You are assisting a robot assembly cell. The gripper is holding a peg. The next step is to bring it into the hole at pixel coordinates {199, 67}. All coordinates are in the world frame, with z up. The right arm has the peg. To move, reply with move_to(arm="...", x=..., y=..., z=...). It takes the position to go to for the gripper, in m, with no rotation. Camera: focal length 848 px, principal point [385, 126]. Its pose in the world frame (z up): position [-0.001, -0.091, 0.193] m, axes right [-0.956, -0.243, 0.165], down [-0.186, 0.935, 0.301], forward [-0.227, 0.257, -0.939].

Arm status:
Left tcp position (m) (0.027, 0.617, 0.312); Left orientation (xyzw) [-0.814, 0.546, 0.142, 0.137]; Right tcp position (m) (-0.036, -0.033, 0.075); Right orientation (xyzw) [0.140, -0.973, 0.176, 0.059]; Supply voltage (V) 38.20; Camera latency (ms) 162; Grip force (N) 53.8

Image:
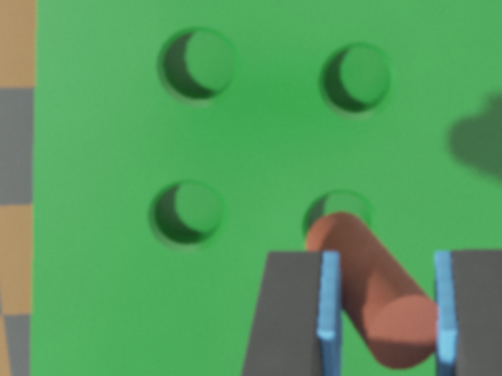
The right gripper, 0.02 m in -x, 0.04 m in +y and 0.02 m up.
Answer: move_to(arm="right", x=-0.056, y=0.007, z=0.095)
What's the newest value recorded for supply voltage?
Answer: 38.20 V
